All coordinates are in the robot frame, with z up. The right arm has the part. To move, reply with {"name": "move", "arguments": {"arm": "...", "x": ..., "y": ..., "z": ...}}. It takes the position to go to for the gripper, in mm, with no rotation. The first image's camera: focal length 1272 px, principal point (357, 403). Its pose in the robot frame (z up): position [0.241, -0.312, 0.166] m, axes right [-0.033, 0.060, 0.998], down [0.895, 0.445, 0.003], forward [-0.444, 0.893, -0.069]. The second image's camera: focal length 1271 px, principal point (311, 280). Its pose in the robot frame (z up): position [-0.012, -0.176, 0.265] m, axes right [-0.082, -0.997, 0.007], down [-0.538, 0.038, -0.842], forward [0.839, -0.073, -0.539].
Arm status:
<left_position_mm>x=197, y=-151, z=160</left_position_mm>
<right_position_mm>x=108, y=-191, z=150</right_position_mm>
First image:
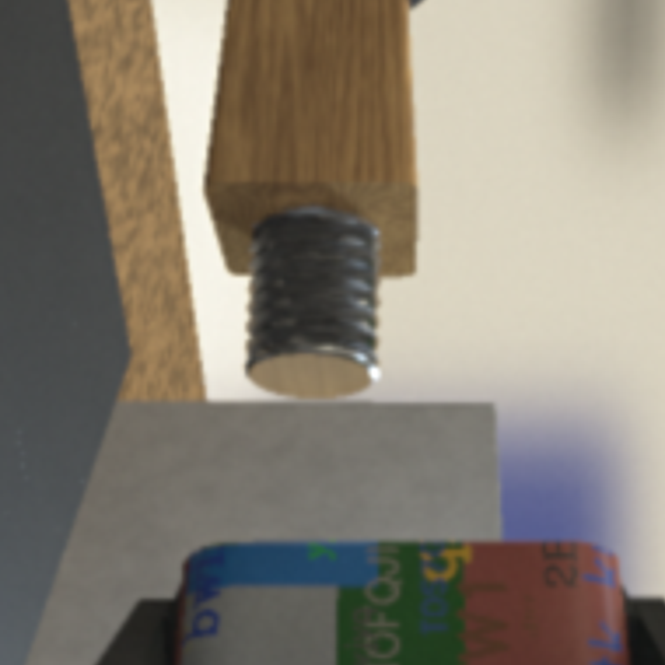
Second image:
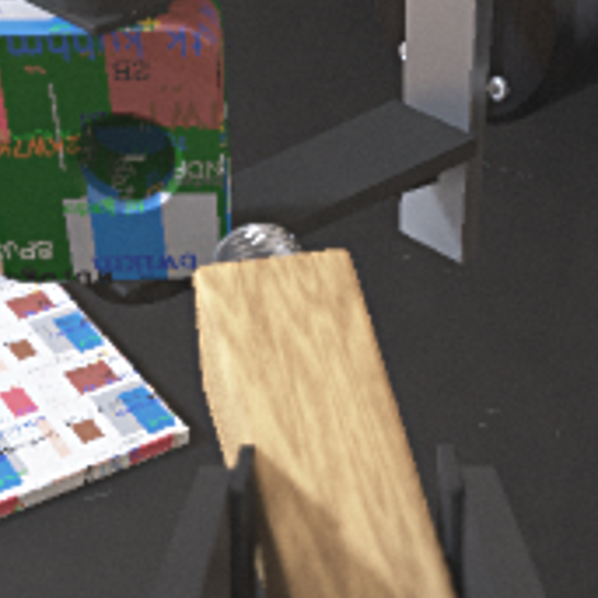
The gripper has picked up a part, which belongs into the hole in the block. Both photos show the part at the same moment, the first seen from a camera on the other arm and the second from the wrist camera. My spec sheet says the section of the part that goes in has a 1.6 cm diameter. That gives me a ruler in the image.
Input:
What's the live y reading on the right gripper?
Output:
-191

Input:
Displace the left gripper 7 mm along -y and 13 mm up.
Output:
{"name": "move", "arguments": {"arm": "left", "x": 197, "y": -158, "z": 173}}
